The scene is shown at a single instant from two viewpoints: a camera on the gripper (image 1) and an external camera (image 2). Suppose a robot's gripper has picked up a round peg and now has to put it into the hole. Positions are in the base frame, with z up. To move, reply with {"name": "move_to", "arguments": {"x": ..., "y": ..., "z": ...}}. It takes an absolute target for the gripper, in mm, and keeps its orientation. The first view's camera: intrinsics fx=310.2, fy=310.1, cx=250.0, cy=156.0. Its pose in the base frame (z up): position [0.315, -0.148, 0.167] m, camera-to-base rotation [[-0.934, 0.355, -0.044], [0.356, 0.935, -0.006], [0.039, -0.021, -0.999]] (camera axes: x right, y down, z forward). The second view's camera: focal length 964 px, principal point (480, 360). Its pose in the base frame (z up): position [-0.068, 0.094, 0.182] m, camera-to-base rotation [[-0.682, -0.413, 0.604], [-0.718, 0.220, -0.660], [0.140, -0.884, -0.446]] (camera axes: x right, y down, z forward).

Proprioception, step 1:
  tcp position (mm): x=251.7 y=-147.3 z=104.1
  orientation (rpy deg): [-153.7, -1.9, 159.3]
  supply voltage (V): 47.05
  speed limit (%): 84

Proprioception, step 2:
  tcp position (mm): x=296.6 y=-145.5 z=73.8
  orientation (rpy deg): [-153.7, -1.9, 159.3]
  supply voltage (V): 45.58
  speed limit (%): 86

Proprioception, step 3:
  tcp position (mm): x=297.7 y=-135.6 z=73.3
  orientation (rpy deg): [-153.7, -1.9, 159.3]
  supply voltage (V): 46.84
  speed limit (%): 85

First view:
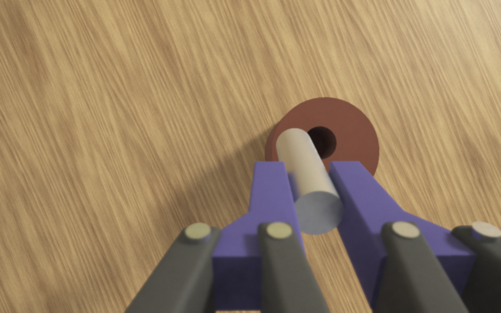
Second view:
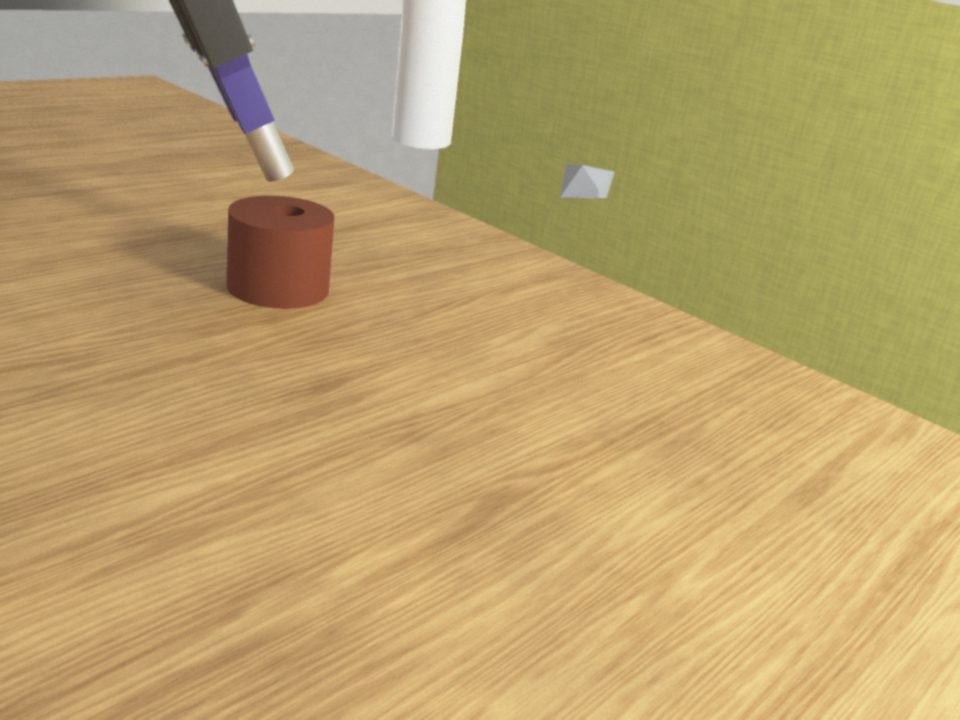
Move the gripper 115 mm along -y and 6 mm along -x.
{"name": "move_to", "arguments": {"x": 291.7, "y": -250.6, "z": 73.3}}
